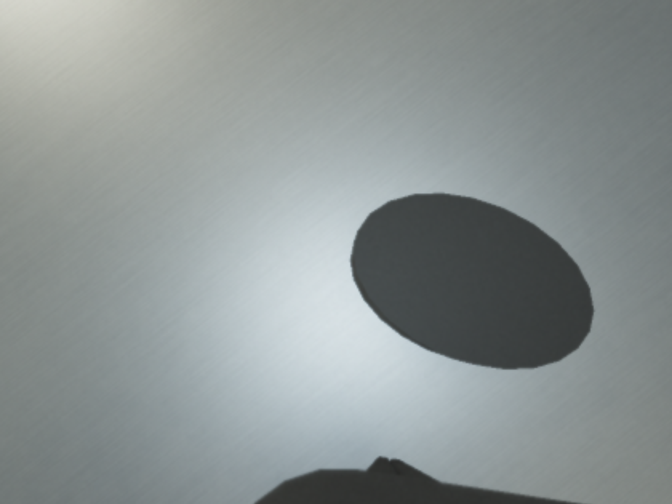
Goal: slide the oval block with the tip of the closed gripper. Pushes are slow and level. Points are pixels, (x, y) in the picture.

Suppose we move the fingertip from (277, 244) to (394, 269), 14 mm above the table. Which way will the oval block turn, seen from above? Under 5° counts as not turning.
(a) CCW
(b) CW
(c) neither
c
